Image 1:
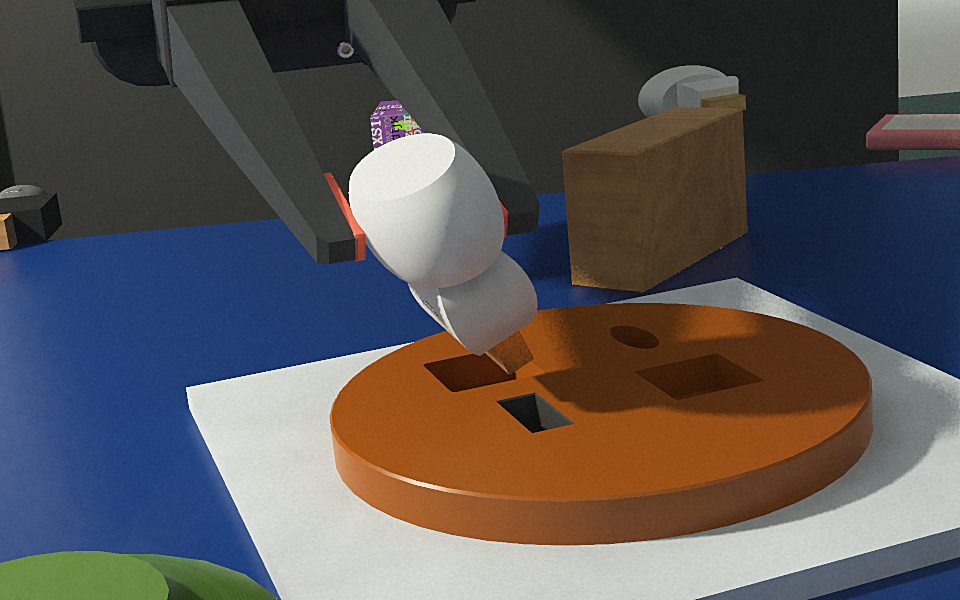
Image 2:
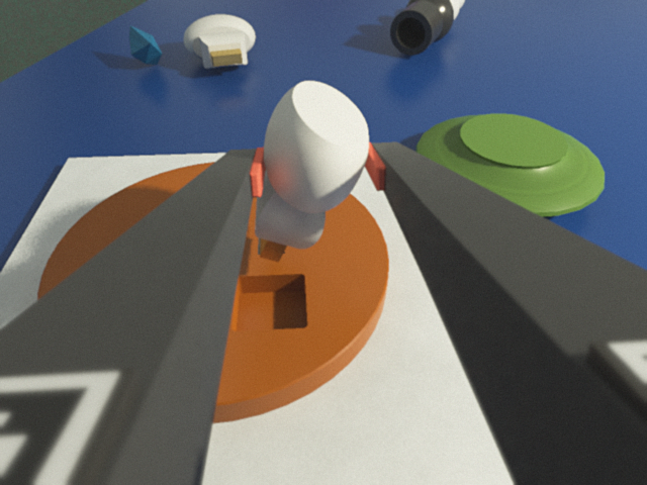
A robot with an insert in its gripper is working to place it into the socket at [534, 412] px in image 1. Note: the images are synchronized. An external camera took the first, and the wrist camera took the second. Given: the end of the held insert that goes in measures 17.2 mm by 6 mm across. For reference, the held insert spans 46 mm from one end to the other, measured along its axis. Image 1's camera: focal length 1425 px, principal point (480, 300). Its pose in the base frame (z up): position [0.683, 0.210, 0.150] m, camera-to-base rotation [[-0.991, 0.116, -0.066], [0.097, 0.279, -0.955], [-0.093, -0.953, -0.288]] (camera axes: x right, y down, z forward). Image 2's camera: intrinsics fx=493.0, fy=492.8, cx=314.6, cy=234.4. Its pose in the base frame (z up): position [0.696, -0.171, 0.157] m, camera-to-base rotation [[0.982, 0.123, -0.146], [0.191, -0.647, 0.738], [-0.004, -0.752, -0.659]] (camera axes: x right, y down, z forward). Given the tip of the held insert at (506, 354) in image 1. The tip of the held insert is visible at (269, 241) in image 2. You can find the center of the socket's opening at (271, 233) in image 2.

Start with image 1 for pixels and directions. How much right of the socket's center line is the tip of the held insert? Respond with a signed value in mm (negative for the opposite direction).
-4.4

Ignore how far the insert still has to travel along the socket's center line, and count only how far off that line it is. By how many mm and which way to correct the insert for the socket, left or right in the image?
4.4 mm right

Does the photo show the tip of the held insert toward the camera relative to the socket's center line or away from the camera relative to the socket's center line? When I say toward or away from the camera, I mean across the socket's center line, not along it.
Away

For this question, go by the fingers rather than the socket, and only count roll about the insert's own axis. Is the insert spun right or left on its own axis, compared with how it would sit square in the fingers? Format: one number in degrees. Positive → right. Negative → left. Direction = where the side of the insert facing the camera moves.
0.5

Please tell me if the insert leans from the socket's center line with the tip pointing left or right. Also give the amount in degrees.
Right, 21.2°

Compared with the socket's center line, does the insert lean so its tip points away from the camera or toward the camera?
Away

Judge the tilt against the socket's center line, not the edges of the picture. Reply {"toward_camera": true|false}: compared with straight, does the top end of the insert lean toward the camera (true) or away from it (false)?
{"toward_camera": true}
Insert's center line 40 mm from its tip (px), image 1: (416, 192)
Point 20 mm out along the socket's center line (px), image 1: (525, 315)
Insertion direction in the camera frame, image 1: [0.09, 0.95, 0.29]
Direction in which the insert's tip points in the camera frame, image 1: [0.44, 0.79, 0.41]
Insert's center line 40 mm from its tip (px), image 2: (321, 131)
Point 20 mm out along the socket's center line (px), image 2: (267, 185)
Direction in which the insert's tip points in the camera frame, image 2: [-0.39, 0.73, 0.56]
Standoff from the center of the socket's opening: 8.1 mm
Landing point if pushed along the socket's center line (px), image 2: (270, 260)
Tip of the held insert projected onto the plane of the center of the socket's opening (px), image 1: (510, 391)

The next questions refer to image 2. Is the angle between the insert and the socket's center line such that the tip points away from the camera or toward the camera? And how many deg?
Toward, 0.5°

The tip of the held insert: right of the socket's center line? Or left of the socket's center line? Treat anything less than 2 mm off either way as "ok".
ok

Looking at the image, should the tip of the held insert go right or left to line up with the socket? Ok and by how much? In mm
Right, 1.0 mm
